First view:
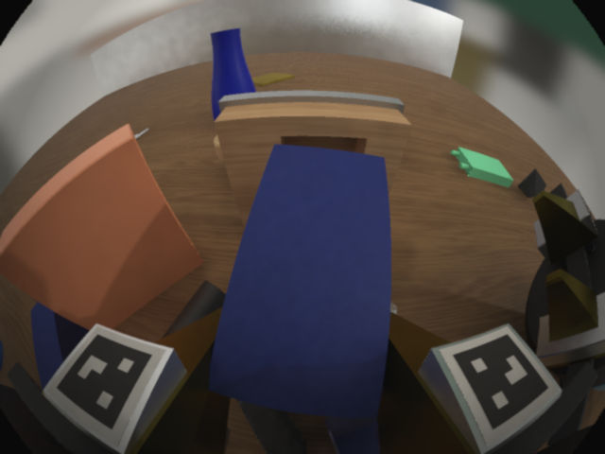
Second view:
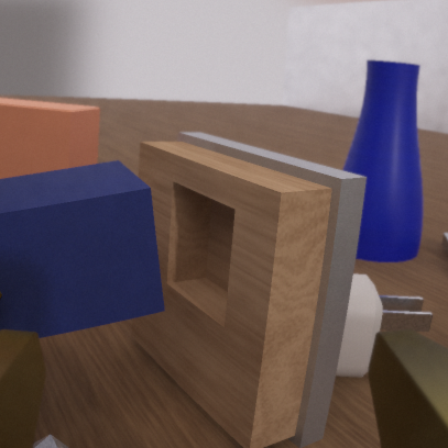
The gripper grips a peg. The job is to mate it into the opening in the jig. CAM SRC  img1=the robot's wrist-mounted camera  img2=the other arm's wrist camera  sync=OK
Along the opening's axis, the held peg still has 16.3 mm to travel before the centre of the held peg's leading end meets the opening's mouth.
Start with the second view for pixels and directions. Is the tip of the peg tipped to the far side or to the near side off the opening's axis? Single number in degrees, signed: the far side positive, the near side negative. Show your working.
If it were straight, the peg would be seen about 66° from end-on
It's seen about 78° from end-on
Its rear end leans 78 - 66 = 12° to the far side, so its tip points to the near side
So: -12
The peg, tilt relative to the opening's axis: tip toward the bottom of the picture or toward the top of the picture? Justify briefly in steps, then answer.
Tip at (139, 231)
30 mm back along its center line: (16, 253)
If it were straight, that would be at (17, 240)
The difference has a component of 13.2 px toward the bottom of the picture
At about 4.41 px/mm, that's 13.2 / 4.41 = 3.0 mm
Its rear end leans asin(3.0 / 30) = 6° that way, so its tip points toward the top of the picture
So: up
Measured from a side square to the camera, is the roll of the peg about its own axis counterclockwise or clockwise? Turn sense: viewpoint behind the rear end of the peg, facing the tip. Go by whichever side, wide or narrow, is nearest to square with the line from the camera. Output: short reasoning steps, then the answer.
Across its tip, its midline runs from (132, 172) to (146, 285)
Square to the camera, that would run from (127, 171) to (152, 290)
So it's rolled about 21° clockwise
So: clockwise
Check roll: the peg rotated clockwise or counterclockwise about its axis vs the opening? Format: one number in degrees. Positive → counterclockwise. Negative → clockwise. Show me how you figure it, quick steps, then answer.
Across its tip, its midline runs from (132, 172) to (146, 285)
Matched to the opening, that would run from (132, 172) to (146, 285)
So it's rolled about 0°
So: 0
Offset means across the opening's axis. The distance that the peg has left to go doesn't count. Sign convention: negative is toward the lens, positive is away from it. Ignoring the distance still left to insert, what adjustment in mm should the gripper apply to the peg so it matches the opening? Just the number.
1.9
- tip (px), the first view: (325, 184)
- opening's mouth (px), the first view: (322, 170)
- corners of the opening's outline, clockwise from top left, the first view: (280, 136), (367, 138), (354, 199), (285, 198)
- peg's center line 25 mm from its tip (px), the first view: (315, 260)
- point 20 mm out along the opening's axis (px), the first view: (326, 208)
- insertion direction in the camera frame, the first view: [0.00, -0.78, 0.62]
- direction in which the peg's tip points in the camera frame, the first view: [0.16, -0.86, 0.48]
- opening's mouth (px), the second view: (197, 250)
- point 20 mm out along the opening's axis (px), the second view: (125, 259)
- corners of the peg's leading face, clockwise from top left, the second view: (118, 160), (150, 187), (164, 310), (131, 264)
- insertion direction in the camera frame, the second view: [0.85, 0.00, 0.52]
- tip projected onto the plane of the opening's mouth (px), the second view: (198, 225)
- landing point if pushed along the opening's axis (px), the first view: (322, 156)
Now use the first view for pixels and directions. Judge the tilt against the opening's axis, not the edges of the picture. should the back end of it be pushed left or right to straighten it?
right
